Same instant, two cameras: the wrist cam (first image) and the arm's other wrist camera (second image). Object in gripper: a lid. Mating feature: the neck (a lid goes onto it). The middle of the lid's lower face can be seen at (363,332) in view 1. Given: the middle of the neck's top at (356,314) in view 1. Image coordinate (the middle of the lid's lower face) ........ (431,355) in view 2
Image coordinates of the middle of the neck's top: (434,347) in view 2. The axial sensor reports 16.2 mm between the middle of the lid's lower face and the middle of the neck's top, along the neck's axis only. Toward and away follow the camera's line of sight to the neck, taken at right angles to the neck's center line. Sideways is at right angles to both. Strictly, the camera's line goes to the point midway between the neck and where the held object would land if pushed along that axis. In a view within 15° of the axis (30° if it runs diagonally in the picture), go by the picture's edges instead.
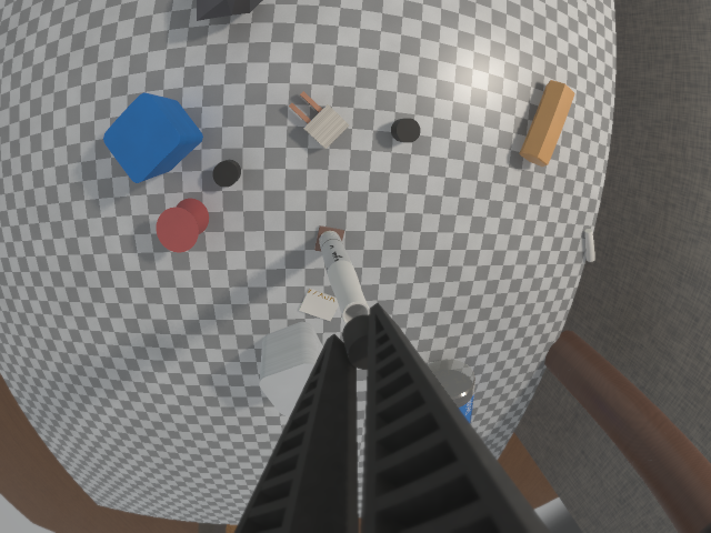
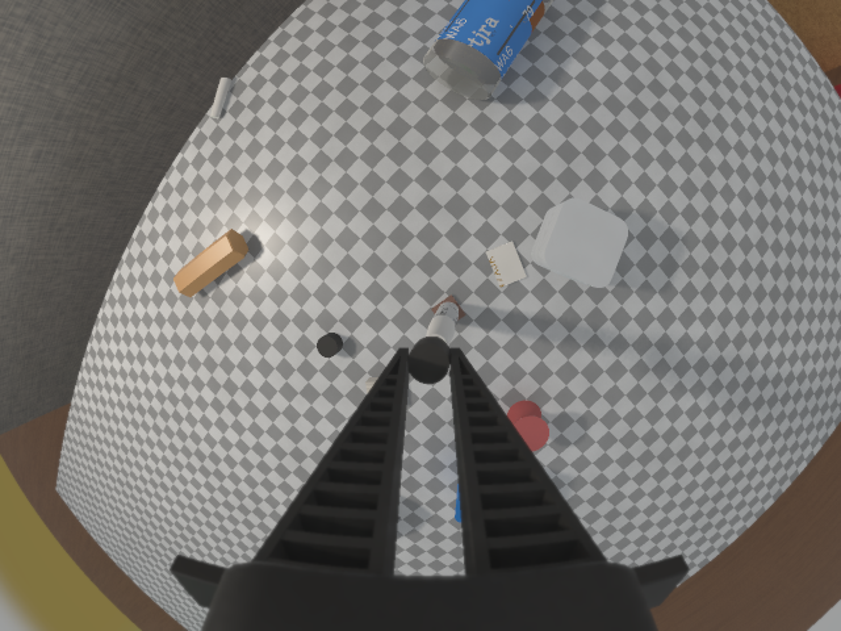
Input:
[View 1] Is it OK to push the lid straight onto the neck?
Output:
Yes. It's lined up and straight, so slide it straight on.
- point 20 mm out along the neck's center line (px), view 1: (364,337)
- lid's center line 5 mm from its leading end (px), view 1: (365,338)
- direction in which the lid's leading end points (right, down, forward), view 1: [-0.21, -0.39, 0.90]
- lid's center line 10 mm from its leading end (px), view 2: (429,360)
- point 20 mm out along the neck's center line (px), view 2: (430,357)
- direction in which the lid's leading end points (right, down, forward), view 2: [0.11, -0.16, 0.98]
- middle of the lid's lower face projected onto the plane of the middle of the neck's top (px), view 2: (434,347)
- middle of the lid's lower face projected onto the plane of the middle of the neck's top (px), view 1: (356,314)
